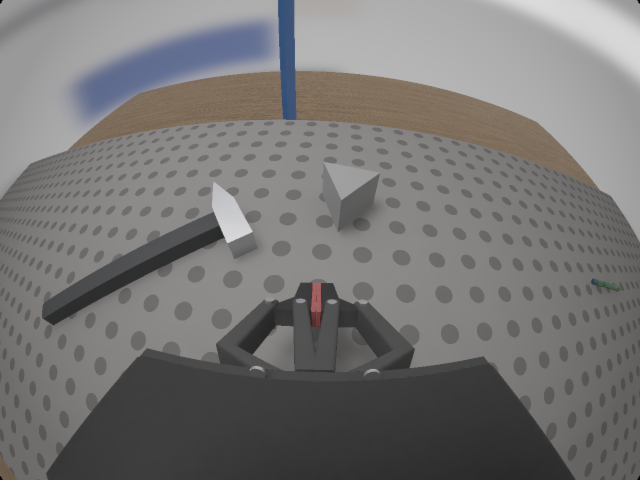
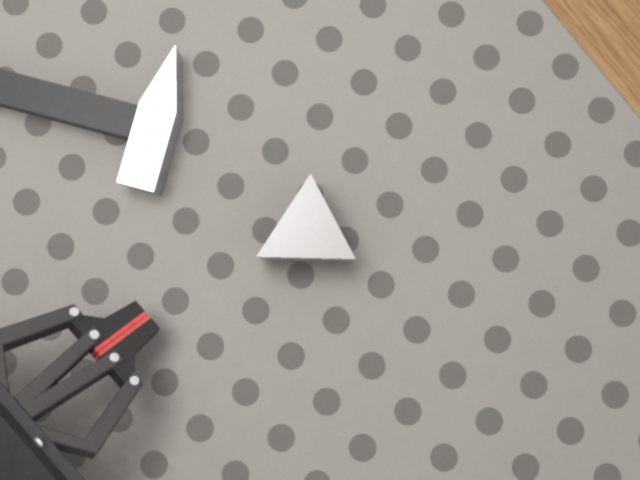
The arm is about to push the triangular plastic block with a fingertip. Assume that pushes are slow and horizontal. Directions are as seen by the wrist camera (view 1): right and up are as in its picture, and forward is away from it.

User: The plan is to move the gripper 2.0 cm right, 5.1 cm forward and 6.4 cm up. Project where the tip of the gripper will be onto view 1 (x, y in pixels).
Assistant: (342, 197)

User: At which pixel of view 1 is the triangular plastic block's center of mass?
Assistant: (346, 193)

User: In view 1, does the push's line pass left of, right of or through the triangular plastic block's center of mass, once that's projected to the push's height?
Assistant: Through it

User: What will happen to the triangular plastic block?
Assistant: It slides along with almost no turn.
